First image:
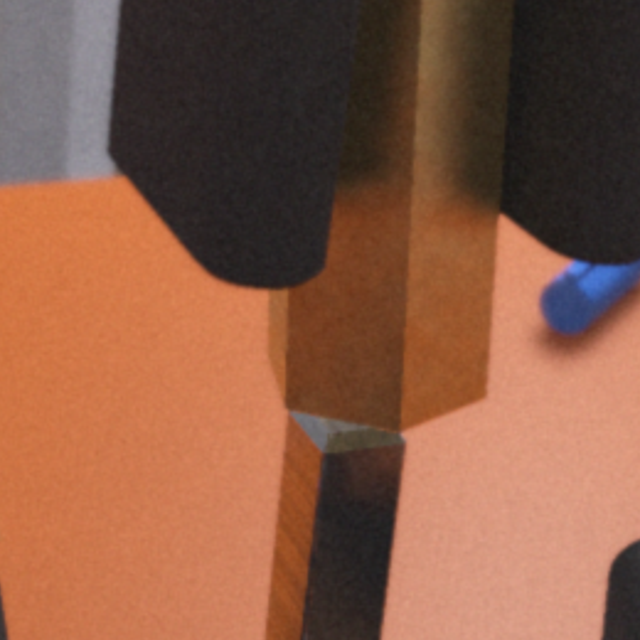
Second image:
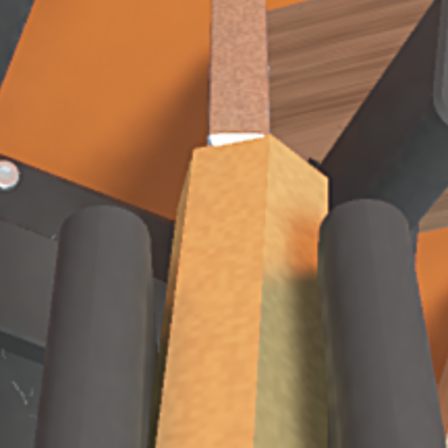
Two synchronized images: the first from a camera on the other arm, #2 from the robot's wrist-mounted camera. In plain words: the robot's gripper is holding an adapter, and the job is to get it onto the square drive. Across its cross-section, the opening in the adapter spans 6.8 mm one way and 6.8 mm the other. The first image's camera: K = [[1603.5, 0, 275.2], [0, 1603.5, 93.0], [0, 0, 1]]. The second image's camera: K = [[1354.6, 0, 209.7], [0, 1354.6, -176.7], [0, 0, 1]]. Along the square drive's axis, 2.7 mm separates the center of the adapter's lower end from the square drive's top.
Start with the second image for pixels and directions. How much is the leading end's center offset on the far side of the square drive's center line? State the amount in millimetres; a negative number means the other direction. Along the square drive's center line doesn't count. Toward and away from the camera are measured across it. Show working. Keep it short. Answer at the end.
The second image: leading end at x=252, y=190, square drive at x=239, y=165
The first image: leading end at x=374, y=379, square drive at x=348, y=412
Let g be the gap along the axis, d the offset away from the second image's camera, and s the offset to the right in the second image
s ≈ 1.2 mm
In the second image it looks 2.4 mm out along the axis: 0.69 g + 0.73 d = 2.4
In the first image it looks 2.4 mm out along the axis: 0.88 g - 0.42 d + 0.22 s = 2.4
Solving: g = 2.8 mm, d = 0.7 mm
Answer: 0.7
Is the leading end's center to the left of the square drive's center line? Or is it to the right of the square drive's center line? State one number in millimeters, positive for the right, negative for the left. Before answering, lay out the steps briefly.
Leading end at x=252, y=190, square drive at x=239, y=165
Gap along the axis ≈ 2.7 mm
Pushed straight on, it lands at x=251, y=171
Its miss has a component of 12.4 px to the right
Scale that way ≈ 9.95 px/mm
Offset = 12.4 / 9.95 = 1.2 mm
Answer: 1.2
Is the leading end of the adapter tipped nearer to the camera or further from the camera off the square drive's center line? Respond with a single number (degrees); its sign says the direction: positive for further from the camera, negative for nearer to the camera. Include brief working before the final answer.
If it were straight, the adapter would be seen about 44° from end-on
It's seen about 43° from end-on
Its tail end leans 44 - 43 = 1° nearer to the camera, so its leading end points further from the camera
Answer: 1
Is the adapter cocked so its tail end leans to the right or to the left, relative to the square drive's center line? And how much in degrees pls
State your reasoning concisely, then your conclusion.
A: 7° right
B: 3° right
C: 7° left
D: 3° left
Leading end at x=252, y=190
20 mm back along its center line: x=240, y=353
If it were straight, that would be at x=254, y=359
The difference has a component of 13.8 px to the left
At about 11.65 px/mm, that's 13.8 / 11.65 = 1.2 mm
Its tail end leans asin(1.2 / 20) = 3° that way, so its leading end points to the right
Answer: D
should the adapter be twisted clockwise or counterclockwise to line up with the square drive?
counterclockwise
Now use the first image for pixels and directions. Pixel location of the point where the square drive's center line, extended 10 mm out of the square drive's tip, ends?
x=363, y=277
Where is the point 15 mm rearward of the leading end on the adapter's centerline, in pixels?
x=383, y=168
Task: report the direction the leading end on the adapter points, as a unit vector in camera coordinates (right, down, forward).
[-0.02, 0.96, 0.29]
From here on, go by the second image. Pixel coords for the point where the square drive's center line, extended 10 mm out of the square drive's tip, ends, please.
x=239, y=240
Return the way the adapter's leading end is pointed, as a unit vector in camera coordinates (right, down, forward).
[0.08, -0.46, 0.89]
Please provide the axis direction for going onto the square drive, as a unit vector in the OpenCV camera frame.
[0.02, -0.49, 0.87]
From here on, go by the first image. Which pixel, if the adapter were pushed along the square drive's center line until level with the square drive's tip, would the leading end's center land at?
x=369, y=416
